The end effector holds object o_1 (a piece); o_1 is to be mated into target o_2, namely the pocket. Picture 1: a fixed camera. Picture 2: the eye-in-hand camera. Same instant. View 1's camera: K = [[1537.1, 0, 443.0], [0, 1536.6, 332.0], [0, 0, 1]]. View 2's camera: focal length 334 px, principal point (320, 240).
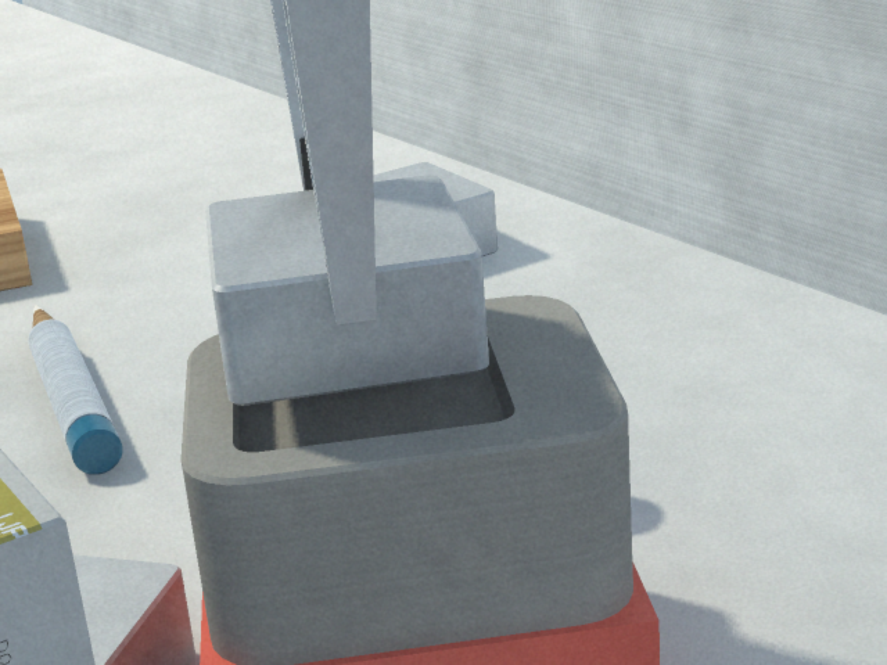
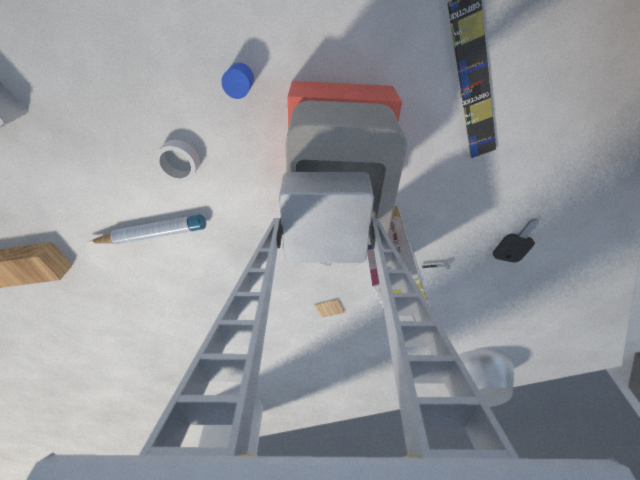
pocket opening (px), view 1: (365, 376)
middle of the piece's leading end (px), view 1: (347, 338)
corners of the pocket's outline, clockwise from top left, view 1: (233, 338), (477, 309), (519, 419), (233, 455)
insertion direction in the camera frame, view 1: [0.07, 0.91, 0.41]
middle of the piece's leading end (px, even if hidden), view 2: (325, 207)
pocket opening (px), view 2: (338, 200)
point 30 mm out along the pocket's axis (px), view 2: (340, 233)
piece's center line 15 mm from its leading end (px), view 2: (325, 223)
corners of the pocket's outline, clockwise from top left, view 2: (295, 159), (387, 163), (373, 234), (296, 231)
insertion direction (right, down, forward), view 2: [0.01, -0.63, 0.77]
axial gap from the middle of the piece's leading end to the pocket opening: 4.6 mm
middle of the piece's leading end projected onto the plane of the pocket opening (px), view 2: (325, 202)
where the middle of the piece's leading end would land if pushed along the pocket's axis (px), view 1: (350, 361)
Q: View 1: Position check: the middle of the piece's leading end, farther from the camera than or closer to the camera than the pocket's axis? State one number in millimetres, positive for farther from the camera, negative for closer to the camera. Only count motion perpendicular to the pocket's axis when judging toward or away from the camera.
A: 6.8
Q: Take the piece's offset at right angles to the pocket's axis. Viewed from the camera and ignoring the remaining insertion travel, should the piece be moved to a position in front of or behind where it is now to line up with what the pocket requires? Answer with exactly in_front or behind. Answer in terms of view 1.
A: in_front
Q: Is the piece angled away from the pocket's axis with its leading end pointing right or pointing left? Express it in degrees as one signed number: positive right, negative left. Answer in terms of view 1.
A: 0.0
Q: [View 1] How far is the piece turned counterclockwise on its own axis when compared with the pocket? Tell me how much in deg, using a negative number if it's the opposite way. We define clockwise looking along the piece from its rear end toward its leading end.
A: 2.5
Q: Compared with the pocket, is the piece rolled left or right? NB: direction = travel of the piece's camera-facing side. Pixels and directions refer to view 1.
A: right
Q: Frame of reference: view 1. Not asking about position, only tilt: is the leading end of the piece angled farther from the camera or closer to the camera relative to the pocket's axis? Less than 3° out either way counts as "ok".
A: ok
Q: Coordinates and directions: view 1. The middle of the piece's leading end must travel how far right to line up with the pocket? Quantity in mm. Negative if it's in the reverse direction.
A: 2.4
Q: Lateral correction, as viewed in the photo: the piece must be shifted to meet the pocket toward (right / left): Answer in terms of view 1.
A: Right
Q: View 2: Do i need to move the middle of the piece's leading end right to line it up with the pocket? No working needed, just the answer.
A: yes
